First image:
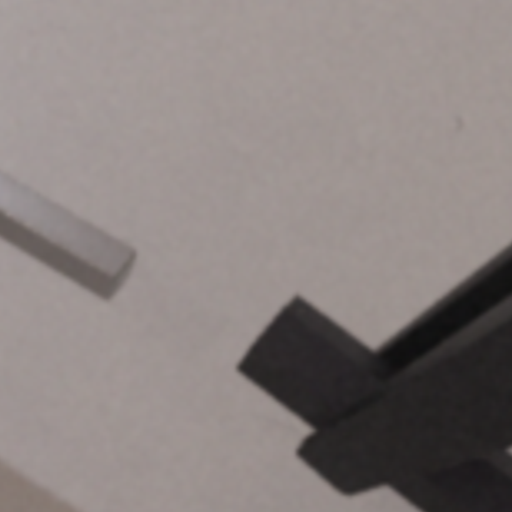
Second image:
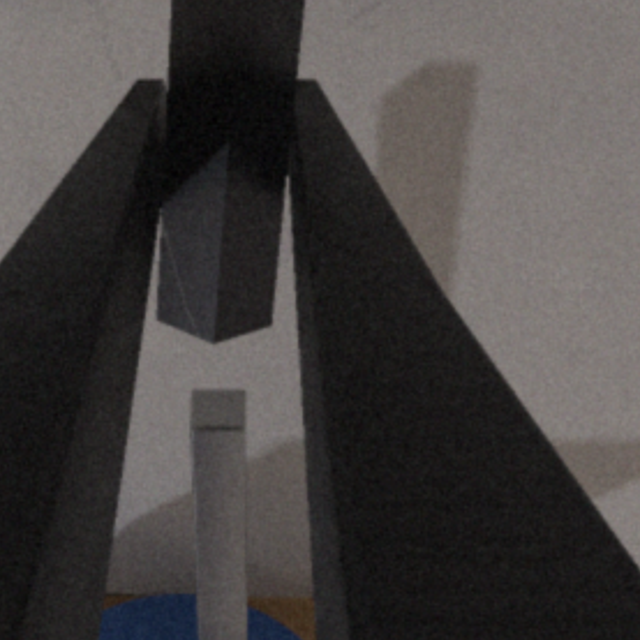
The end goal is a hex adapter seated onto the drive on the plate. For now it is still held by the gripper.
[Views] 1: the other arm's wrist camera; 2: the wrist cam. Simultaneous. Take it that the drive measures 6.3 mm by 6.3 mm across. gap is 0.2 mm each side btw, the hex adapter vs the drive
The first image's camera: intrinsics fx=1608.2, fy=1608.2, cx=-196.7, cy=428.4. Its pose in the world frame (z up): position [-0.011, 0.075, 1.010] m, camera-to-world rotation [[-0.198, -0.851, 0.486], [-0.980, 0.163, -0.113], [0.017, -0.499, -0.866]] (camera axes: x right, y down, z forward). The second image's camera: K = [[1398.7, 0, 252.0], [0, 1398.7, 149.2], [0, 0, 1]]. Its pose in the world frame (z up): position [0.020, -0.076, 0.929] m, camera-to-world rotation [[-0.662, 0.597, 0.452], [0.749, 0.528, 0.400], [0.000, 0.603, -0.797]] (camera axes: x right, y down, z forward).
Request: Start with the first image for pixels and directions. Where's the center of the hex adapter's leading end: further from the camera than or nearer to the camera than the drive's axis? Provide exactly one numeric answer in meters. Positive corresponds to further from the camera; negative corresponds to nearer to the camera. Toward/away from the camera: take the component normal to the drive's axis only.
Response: -0.005
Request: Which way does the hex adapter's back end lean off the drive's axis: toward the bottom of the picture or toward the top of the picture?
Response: down
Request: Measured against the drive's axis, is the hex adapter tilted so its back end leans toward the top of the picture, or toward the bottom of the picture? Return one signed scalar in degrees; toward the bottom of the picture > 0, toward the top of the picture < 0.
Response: +7
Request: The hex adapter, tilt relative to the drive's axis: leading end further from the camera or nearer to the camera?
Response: nearer
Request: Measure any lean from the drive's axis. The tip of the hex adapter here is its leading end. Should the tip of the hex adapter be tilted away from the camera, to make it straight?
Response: Yes
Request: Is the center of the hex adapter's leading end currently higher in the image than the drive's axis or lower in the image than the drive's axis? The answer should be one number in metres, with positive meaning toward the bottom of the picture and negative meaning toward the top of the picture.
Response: -0.003
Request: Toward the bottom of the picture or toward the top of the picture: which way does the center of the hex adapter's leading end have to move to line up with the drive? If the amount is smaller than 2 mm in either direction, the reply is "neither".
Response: down
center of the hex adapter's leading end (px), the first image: [265, 331]
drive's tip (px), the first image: [123, 277]
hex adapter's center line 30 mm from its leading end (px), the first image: [447, 468]
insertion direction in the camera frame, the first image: [-0.80, -0.53, 0.29]
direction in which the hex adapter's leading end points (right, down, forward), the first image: [-0.75, -0.63, 0.23]
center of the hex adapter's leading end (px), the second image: [214, 304]
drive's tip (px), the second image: [218, 407]
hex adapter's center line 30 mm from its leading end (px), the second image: [234, 40]
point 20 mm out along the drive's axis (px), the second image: [215, 277]
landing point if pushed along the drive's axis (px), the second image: [217, 447]
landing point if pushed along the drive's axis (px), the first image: [131, 253]
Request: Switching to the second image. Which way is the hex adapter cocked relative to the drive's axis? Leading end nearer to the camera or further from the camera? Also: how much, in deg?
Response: nearer, 6°
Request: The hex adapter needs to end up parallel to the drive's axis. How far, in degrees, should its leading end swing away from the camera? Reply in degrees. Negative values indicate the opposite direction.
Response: +6
